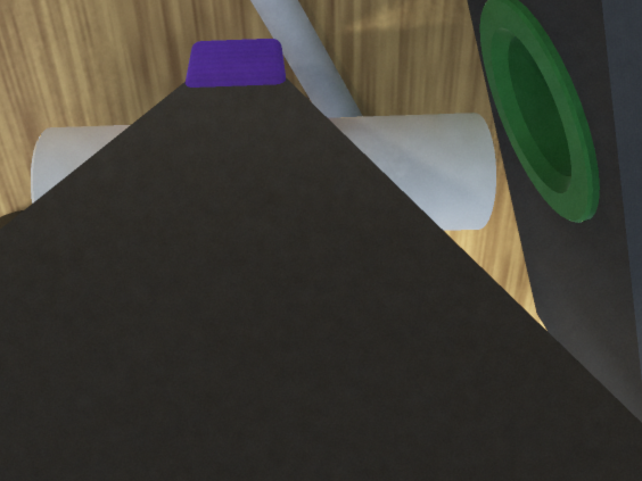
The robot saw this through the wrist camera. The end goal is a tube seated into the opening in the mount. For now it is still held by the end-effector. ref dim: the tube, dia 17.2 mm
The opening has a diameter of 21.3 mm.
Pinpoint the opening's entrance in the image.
(527, 111)
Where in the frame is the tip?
(474, 171)
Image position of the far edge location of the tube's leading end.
(456, 173)
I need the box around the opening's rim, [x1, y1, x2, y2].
[496, 40, 563, 180]
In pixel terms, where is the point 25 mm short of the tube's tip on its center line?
(305, 176)
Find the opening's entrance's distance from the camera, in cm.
10.0 cm
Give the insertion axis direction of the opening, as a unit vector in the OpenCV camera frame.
[0.92, -0.35, -0.16]
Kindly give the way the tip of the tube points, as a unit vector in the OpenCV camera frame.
[1.00, -0.03, -0.02]
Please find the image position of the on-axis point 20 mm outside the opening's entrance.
(393, 160)
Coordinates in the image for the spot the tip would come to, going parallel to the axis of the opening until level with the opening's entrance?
(537, 148)
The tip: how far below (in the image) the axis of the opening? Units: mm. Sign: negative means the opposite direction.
5.5
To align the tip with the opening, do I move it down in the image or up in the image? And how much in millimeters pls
5.5 mm up
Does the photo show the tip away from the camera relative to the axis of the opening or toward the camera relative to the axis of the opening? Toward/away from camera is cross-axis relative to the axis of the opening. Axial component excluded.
away
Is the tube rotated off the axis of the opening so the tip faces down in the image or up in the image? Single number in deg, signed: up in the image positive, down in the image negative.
-18
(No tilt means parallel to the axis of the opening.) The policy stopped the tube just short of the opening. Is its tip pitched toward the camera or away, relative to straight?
Its tip is pitched away from the camera.
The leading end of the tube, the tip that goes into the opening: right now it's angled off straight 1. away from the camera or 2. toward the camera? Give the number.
1
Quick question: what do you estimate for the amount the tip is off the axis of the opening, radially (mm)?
6.1
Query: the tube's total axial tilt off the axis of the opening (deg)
20
